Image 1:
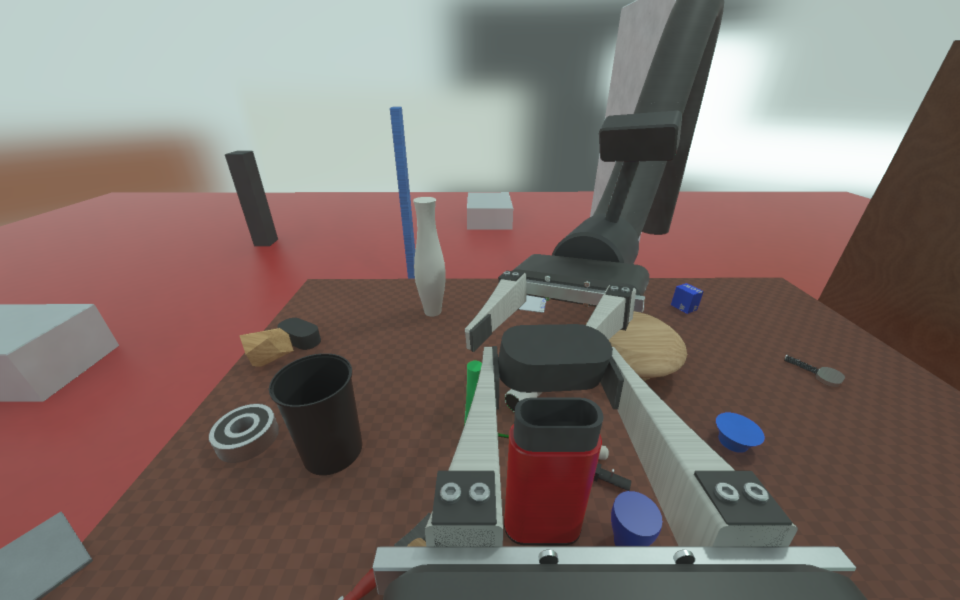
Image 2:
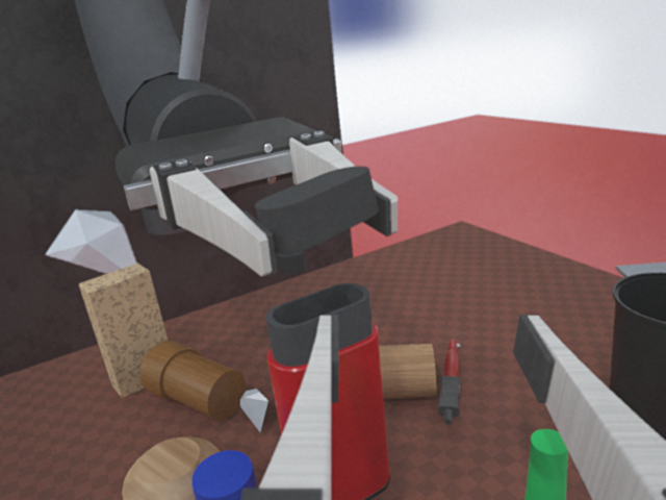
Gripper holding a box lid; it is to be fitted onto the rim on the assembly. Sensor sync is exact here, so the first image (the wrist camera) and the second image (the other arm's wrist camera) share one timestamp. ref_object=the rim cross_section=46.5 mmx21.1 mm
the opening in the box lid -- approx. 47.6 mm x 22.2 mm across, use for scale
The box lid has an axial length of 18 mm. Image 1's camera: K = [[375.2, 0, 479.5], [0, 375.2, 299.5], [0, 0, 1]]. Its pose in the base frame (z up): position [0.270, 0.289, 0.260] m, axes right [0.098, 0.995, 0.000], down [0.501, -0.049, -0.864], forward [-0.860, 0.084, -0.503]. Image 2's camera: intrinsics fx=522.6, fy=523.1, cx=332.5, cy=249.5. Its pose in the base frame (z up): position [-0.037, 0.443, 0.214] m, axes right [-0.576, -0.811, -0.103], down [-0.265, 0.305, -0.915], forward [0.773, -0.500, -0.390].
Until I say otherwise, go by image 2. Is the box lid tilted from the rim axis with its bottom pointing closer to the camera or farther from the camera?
Closer

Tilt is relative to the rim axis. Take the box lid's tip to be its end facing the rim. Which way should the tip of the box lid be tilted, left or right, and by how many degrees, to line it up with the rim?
Left, 8 degrees

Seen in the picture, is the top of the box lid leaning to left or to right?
left

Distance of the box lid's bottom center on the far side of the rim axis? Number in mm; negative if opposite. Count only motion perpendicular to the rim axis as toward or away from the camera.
6

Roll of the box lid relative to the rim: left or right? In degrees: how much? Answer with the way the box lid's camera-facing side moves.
9° right

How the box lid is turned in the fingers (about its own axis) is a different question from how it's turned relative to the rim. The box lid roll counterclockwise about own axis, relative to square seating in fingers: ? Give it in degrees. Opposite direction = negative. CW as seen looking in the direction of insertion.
8
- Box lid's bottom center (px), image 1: [549, 370]
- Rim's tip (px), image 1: [558, 412]
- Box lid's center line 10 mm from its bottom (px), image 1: [553, 355]
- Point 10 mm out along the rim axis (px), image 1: [560, 398]
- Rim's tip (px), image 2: [318, 304]
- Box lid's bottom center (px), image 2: [324, 228]
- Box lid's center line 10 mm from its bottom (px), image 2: [318, 205]
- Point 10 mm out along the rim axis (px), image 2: [316, 283]
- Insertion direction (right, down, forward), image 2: [0.10, 0.91, 0.39]
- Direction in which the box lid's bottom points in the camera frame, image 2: [0.24, 0.91, 0.34]
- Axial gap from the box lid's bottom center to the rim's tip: 31 mm
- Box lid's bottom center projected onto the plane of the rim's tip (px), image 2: [332, 295]
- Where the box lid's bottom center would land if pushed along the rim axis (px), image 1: [543, 416]
